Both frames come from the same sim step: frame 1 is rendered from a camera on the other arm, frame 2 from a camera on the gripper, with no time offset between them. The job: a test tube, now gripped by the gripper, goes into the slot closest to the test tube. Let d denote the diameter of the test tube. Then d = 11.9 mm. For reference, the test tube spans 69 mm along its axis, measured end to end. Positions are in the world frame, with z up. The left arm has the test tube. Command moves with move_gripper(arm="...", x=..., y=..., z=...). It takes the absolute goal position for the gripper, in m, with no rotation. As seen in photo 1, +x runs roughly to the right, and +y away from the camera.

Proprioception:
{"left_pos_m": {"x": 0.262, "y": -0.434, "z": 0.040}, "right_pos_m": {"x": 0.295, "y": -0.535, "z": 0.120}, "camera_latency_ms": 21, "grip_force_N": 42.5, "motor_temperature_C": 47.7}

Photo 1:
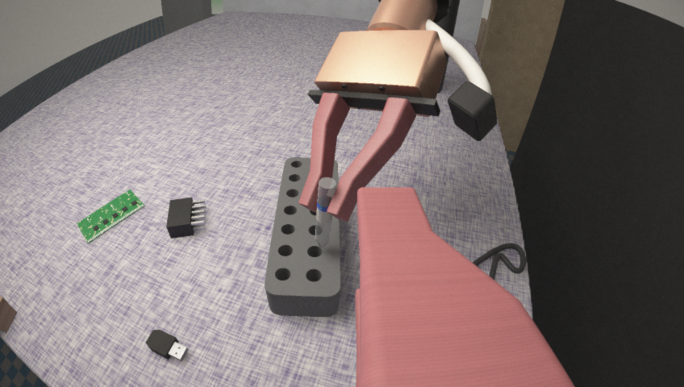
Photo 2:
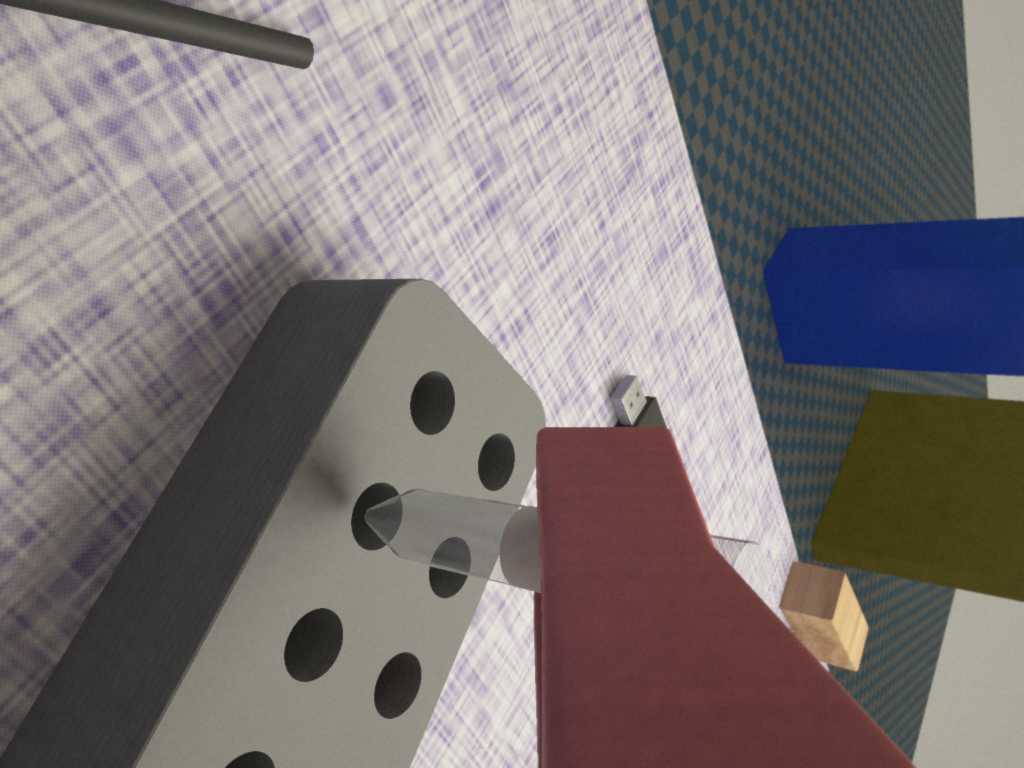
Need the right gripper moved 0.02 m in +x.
move_gripper(arm="right", x=0.315, y=-0.535, z=0.120)

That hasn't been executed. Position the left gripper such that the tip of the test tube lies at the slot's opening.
move_gripper(arm="left", x=0.257, y=-0.436, z=0.035)
